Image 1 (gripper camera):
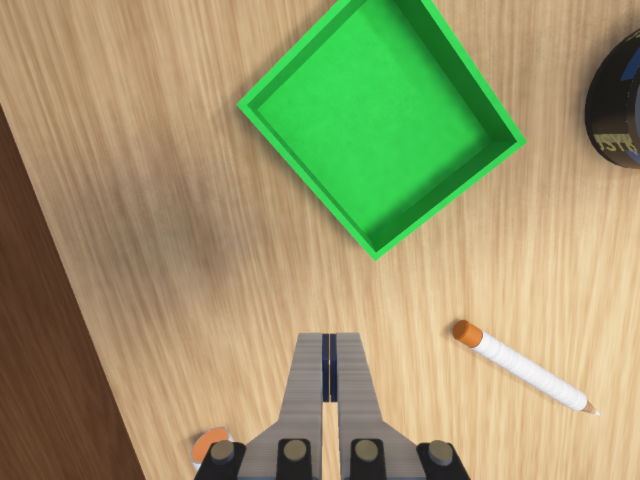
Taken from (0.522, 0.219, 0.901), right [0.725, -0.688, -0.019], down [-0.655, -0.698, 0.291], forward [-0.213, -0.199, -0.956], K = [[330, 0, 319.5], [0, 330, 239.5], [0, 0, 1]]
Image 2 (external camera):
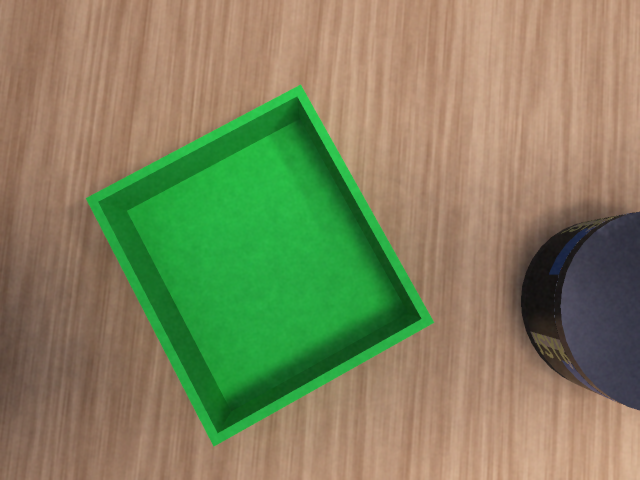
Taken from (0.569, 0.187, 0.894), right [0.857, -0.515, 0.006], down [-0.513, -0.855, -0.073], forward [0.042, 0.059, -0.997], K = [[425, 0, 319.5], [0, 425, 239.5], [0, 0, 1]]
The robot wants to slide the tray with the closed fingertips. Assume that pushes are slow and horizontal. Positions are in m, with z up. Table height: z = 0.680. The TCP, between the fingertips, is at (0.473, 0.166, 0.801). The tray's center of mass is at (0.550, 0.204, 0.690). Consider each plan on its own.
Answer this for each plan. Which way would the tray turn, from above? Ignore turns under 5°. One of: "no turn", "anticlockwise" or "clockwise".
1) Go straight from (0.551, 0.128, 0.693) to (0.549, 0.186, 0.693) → no turn
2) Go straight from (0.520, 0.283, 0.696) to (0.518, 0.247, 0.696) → anticlockwise
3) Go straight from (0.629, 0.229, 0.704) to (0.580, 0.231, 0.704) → anticlockwise
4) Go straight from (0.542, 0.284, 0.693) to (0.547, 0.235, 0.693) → no turn
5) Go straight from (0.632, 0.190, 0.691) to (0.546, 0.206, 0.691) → no turn
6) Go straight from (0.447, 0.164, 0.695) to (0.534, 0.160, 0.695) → anticlockwise
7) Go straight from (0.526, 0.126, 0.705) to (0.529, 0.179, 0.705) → clockwise
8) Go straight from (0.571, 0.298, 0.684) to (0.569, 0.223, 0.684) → clockwise
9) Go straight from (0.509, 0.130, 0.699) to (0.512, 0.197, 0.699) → clockwise
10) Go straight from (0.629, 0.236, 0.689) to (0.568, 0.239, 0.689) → anticlockwise
